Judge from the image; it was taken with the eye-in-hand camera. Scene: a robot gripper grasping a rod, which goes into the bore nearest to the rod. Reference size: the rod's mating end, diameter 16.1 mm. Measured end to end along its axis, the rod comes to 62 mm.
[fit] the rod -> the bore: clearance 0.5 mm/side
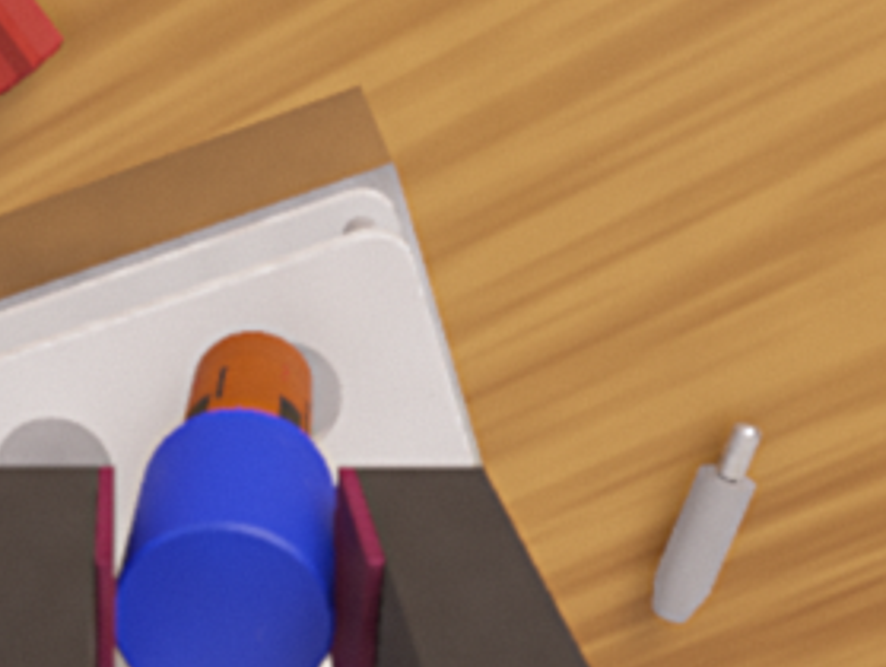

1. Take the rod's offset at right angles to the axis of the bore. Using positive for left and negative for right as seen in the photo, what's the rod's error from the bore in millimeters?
+3.4 mm

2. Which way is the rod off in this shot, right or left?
It's off to the left.

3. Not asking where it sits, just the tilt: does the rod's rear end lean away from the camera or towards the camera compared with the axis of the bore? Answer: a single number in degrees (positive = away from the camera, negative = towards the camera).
1

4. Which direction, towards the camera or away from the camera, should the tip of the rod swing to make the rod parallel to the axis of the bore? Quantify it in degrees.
away, 1 degree

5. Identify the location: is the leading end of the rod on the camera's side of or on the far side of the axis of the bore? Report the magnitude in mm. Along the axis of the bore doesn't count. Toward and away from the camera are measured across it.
camera's side, 4.8 mm

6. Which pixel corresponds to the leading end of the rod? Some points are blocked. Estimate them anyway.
[253, 382]

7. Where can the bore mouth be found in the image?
[279, 399]

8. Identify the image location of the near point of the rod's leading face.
[249, 338]

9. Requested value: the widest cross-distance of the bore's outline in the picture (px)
125 px

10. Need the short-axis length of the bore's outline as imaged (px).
115 px

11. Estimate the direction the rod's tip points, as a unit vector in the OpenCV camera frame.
[0.12, -0.49, 0.87]

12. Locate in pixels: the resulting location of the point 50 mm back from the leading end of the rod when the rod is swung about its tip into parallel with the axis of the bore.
[262, 553]

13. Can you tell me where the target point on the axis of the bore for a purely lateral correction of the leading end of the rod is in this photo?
[280, 413]

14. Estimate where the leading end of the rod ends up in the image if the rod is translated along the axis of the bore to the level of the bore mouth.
[252, 368]

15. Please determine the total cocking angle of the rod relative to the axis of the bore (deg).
4 degrees
